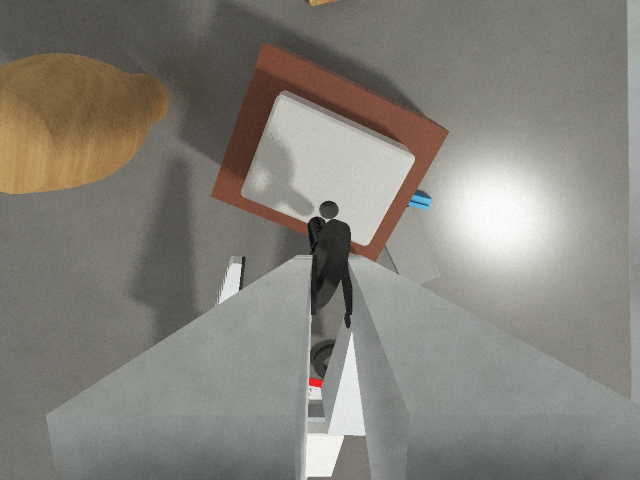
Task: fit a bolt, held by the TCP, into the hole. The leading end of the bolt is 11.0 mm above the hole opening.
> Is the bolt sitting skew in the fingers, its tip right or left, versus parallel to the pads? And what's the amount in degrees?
4.9° left

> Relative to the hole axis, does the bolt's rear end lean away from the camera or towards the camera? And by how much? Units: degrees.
0.3° away

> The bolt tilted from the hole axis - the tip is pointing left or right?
left

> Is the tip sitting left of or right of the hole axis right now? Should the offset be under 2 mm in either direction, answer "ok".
left

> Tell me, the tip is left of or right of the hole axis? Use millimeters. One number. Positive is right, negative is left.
-6.5

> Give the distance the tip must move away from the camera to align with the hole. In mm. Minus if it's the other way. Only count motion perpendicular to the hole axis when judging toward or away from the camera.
-3.8

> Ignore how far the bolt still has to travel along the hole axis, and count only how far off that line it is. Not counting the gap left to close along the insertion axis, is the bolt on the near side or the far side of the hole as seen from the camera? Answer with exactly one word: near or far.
far

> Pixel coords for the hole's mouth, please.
(328, 210)

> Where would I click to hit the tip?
(316, 224)

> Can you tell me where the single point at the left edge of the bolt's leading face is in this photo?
(307, 225)

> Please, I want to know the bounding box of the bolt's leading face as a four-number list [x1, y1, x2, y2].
[307, 216, 326, 233]

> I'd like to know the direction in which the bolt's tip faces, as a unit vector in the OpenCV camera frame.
[-0.09, -0.43, 0.90]

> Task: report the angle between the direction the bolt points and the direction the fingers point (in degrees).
12.9

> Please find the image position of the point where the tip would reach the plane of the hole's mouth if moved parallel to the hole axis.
(316, 216)

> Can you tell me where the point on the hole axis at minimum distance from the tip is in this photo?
(329, 217)

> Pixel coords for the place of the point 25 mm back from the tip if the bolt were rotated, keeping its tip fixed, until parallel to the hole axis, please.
(316, 246)
